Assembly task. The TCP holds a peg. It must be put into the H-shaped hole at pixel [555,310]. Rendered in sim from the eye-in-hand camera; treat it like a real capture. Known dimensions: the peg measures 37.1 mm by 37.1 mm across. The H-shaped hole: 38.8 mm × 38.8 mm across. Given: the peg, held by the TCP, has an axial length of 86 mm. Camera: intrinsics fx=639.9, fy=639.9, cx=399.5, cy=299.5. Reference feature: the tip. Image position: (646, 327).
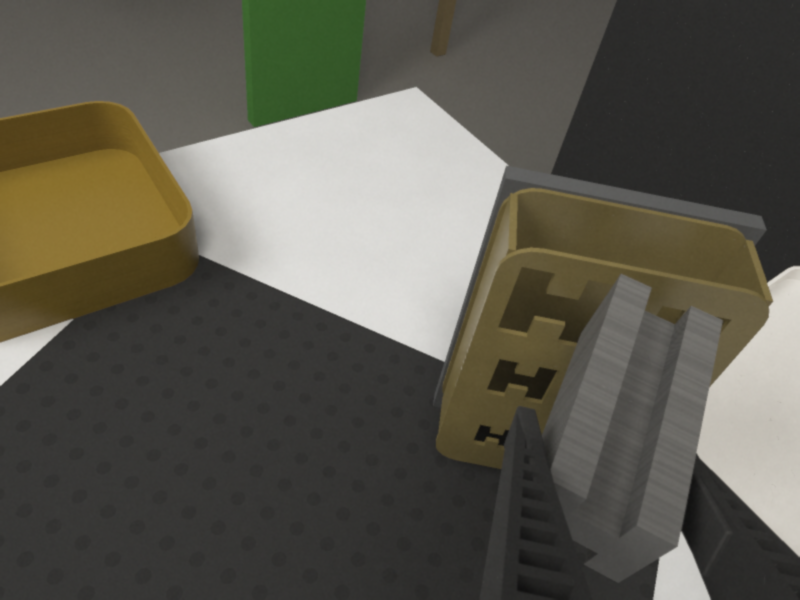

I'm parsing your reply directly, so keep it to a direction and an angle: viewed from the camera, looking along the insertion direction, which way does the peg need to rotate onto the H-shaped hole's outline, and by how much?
counterclockwise 2.5°

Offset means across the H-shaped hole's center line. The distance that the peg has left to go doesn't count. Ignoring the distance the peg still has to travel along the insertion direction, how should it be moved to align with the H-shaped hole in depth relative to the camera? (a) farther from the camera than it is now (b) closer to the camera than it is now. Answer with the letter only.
a

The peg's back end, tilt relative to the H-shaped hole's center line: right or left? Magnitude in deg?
17.4° left

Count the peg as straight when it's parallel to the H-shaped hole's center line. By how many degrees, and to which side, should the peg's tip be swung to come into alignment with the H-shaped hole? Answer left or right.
17.4 degrees, left

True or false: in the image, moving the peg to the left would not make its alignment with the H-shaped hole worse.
True
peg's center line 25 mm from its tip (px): (631, 377)
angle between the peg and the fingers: 33.4°
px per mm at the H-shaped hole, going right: 2.6
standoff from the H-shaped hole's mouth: 13.1 mm
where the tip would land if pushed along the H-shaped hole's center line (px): (642, 301)
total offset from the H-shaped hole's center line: 32.7 mm
